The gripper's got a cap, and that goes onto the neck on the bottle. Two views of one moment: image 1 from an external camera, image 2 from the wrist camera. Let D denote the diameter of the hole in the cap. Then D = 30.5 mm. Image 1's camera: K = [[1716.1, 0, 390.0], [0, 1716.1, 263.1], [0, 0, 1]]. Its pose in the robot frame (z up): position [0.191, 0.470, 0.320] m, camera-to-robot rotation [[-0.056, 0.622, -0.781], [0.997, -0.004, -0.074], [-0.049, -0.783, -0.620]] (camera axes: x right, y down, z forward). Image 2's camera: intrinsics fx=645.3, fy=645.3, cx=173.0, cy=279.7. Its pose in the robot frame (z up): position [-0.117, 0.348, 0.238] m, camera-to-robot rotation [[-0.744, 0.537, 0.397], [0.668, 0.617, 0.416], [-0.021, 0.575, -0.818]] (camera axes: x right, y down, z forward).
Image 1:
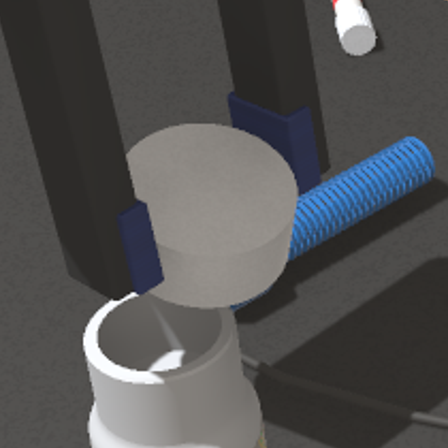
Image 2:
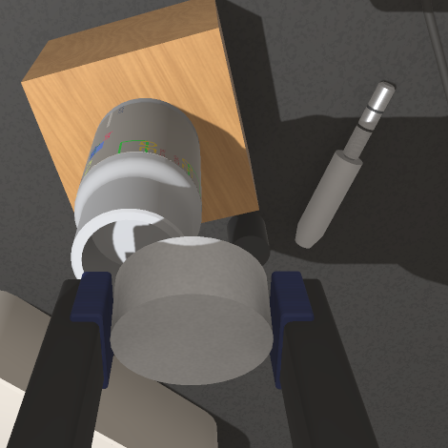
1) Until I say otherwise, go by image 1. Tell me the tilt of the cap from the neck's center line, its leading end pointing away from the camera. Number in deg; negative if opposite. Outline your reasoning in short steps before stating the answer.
If it were straight, the cap would be seen about 53° from end-on
It's seen about 41° from end-on
Its rear end leans 53 - 41 = 12° closer to the camera, so its leading end points farther from the camera
Answer: 12

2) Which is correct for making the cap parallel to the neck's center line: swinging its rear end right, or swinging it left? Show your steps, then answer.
Leading end at [201, 240]
10 mm back along its center line: [205, 205]
If it were straight, that would be at [195, 198]
The difference has a component of 8.7 px right
At about 5.43 px/mm, that's 8.7 / 5.43 = 1.6 mm
Its rear end leans asin(1.6 / 10) = 9° that way, so its leading end points left
Answer: Left

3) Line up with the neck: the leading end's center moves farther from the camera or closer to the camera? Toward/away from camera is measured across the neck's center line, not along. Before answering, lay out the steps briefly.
Image 1: leading end at [201, 240], neck at [159, 329]
Image 2: leading end at [190, 287], neck at [131, 263]
Let g be the gap along the axis, d the offset away from image 1's camera, and s the offset to the right in image 1
s ≈ 10.5 mm
In image 1 it looks 15.1 mm out along the axis: 0.77 g + 0.64 d - 0.01 s = 15.1
In image 2 it looks 3.4 mm out along the axis: 0.56 g - 0.75 d + 0.35 s = 3.4
Solving: g = 12.0 mm, d = 9.3 mm
Answer: Closer

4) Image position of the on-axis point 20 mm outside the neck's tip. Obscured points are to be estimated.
[144, 245]

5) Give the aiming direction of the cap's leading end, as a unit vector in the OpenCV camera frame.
[-0.15, 0.65, 0.75]

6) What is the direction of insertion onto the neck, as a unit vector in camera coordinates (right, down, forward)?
[0.05, 0.78, 0.62]

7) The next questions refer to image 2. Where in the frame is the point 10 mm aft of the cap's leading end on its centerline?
[191, 324]

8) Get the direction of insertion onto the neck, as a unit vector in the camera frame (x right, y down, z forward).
[0.02, -0.57, 0.82]

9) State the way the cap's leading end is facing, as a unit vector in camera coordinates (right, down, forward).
[0.01, -0.77, 0.63]

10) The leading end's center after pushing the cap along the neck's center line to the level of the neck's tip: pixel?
[190, 257]

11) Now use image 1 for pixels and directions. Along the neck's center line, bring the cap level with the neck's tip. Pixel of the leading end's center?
[209, 290]

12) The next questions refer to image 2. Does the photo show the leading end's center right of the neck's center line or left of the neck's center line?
Right
